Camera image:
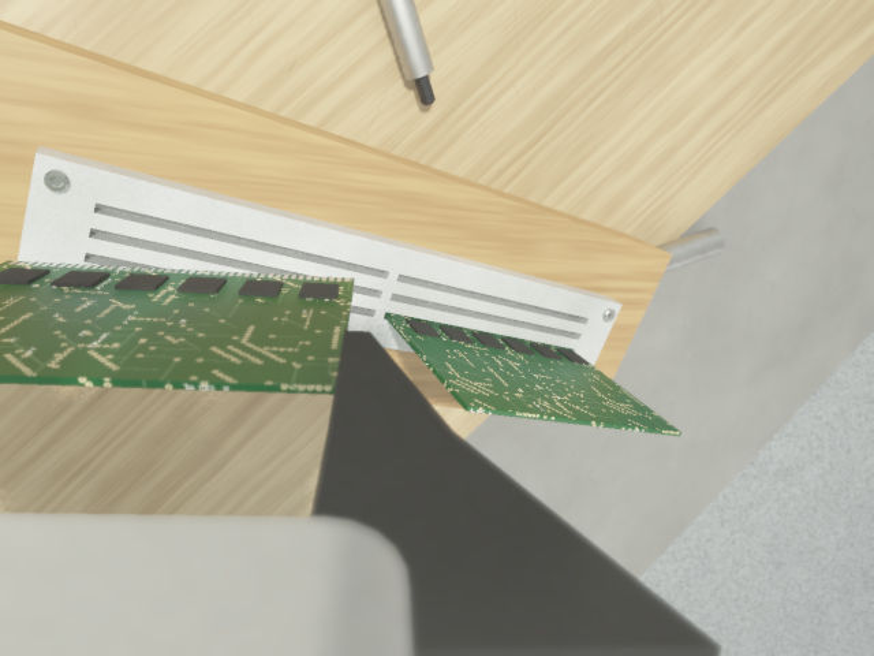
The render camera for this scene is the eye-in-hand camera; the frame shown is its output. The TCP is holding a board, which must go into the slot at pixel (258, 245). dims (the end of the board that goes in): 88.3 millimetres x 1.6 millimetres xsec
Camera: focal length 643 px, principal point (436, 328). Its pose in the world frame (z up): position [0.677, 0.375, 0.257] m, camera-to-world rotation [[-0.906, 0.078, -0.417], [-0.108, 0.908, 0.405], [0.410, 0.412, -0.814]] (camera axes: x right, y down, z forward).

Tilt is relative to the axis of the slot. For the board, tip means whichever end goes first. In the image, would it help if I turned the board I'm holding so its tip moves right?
No

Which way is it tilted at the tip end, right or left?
right

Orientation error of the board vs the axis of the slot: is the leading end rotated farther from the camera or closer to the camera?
Farther

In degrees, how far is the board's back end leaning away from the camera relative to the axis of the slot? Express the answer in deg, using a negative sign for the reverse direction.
-12

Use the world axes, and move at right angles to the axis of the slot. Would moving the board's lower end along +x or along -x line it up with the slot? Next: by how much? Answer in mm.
-x, 22 mm

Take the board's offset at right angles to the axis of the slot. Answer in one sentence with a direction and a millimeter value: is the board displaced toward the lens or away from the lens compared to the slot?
It is displaced 8 mm toward the lens.

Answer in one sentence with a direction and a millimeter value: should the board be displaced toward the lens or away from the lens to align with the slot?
It should be displaced 8 mm away from the lens.

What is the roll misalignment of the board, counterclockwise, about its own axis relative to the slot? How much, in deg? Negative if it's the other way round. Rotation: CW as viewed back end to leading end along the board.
16

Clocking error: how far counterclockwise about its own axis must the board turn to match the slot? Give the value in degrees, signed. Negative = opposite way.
-16

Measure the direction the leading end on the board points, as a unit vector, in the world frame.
[-0.34, 0.08, -0.94]

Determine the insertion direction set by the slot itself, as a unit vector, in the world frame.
[0.00, 0.00, -1.00]

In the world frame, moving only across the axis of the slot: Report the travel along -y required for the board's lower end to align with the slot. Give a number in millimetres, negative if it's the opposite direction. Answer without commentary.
0

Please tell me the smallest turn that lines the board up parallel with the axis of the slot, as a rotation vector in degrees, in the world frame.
[-5, -20, 0]
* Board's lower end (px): (186, 272)
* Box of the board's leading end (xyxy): [17, 260, 346, 283]
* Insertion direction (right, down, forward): [-0.41, -0.41, 0.81]
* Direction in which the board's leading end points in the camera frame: [-0.08, -0.34, 0.94]
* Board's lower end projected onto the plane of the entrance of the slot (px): (179, 248)
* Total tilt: 21°
